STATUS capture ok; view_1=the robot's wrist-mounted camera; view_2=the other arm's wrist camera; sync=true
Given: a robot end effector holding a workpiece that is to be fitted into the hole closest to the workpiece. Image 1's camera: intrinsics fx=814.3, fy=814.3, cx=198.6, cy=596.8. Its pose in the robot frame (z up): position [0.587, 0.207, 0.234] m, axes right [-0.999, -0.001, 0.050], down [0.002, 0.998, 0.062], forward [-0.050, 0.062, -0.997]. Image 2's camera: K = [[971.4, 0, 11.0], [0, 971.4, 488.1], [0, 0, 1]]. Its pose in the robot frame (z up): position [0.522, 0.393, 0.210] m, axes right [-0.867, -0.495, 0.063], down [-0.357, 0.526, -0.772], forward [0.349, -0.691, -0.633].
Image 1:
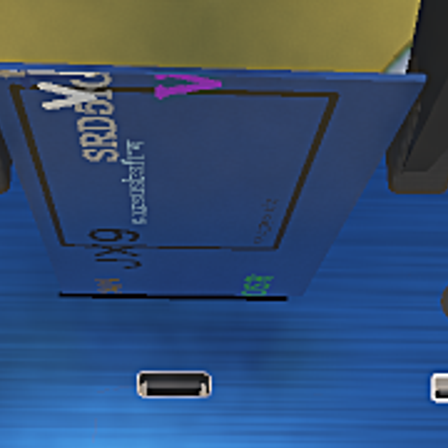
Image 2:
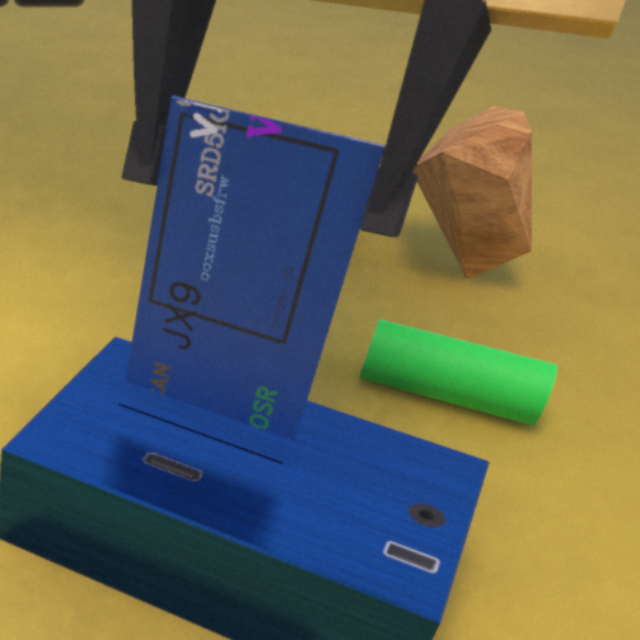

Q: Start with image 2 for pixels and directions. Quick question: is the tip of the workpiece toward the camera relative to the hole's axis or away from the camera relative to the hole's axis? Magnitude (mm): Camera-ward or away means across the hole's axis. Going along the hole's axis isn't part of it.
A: Toward, 2.7 mm
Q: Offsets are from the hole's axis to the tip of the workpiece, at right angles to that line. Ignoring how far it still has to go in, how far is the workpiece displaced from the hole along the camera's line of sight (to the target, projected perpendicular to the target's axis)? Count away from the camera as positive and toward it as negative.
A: -2.7 mm
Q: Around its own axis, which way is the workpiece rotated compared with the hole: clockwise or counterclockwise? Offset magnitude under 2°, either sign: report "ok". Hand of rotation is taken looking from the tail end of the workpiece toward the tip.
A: ok
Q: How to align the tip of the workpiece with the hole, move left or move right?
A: Left
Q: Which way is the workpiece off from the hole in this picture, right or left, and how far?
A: Right, 1.3 mm
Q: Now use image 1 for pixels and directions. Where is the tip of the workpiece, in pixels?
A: (183, 293)
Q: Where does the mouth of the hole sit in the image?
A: (173, 296)
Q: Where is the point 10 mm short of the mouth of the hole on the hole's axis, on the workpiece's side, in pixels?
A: (174, 283)
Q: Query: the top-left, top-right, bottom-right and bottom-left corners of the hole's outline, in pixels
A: (63, 292), (282, 295), (282, 301), (63, 297)
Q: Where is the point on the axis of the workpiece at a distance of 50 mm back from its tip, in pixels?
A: (192, 198)
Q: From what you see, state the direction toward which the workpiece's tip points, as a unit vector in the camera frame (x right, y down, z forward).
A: [-0.05, -0.06, 1.00]
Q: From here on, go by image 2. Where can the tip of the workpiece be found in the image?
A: (207, 409)
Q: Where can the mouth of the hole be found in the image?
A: (197, 432)
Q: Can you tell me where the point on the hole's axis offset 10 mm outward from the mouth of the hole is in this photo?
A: (204, 406)
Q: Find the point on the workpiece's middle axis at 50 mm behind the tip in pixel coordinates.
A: (243, 255)
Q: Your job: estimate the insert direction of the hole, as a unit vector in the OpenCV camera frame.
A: [-0.06, 0.77, 0.63]
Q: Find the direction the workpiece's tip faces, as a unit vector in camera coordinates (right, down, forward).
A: [-0.06, 0.77, 0.63]
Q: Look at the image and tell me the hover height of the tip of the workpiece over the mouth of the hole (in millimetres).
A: 10.7 mm
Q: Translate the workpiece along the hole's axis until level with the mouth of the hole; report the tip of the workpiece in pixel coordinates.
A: (200, 438)
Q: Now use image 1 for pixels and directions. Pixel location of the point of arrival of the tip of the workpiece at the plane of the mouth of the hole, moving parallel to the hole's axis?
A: (181, 306)
